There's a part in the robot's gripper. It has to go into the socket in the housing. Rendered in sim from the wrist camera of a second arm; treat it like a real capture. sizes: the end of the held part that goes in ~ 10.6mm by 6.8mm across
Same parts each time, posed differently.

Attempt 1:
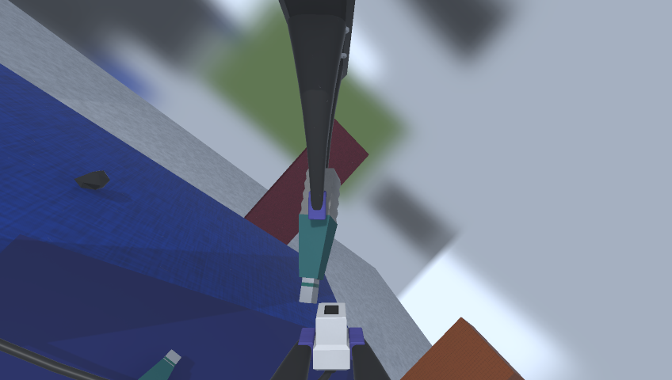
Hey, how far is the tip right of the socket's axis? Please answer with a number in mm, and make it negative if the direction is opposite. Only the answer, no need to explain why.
-12.8
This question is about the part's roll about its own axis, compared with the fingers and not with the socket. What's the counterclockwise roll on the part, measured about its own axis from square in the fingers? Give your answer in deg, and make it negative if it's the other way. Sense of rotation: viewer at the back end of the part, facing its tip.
-16
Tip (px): (308, 302)
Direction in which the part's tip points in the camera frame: [-0.10, 0.92, -0.37]

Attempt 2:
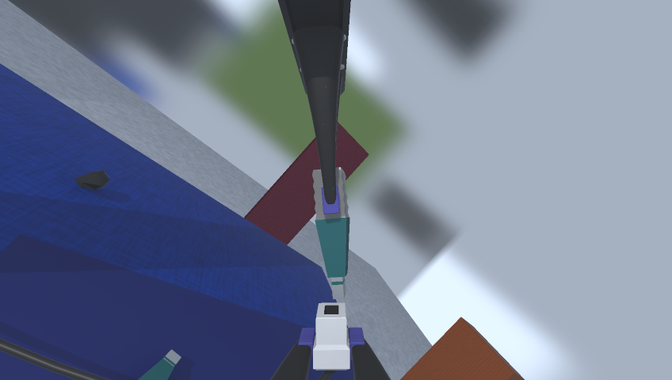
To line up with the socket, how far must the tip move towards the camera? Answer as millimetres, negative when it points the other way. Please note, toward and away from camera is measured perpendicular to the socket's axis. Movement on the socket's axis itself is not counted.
15.9
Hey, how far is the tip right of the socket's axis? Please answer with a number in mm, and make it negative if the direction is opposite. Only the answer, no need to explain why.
4.8
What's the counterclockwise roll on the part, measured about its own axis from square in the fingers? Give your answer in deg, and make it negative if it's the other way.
-8
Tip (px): (339, 296)
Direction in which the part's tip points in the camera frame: [0.08, 0.99, -0.11]
